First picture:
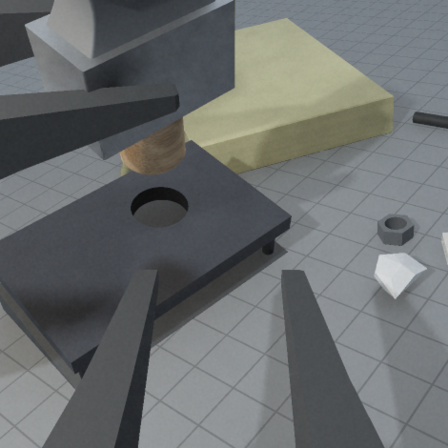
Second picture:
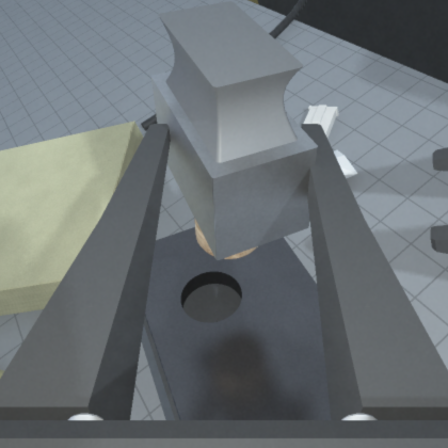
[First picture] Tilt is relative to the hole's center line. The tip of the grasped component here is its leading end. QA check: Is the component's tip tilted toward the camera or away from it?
The tip is tilted 3° away from the camera.
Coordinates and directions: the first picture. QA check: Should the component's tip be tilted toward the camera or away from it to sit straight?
The tip should be tilted 3° toward the camera.
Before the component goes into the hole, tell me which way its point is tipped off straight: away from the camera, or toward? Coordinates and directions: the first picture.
Away
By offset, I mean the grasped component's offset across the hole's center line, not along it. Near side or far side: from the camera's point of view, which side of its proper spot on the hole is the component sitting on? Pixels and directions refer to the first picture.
Near side
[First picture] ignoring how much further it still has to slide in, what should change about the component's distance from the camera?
make it farther
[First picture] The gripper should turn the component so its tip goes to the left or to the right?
So the tip goes to the left.
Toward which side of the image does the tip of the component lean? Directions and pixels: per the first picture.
Right
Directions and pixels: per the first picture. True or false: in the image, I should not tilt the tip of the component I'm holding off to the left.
False
